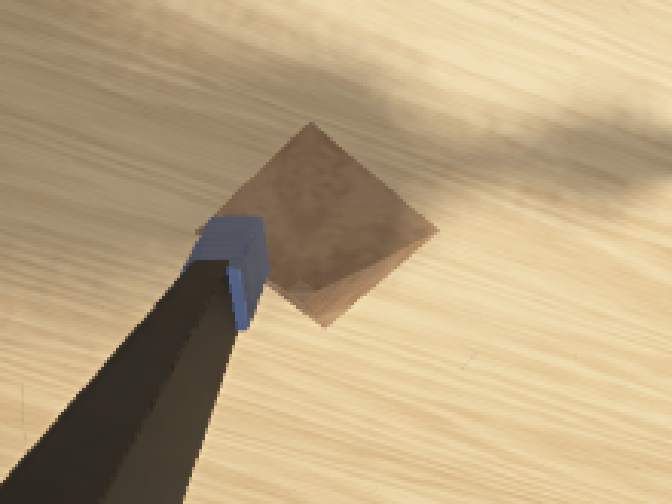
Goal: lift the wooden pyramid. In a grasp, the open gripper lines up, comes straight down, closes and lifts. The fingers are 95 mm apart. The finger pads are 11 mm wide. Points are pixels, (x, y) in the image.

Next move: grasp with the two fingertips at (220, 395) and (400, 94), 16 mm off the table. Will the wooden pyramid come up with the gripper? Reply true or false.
false
